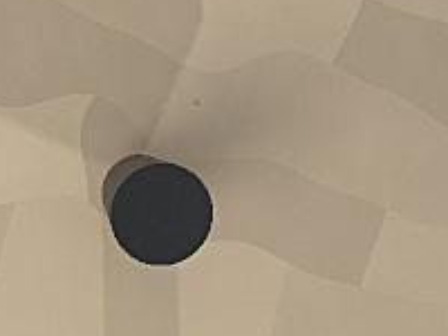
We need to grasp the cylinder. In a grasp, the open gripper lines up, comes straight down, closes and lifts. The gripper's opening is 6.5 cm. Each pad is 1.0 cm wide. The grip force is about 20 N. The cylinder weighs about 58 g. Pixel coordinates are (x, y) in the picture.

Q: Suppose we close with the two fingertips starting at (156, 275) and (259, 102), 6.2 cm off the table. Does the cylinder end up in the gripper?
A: No.
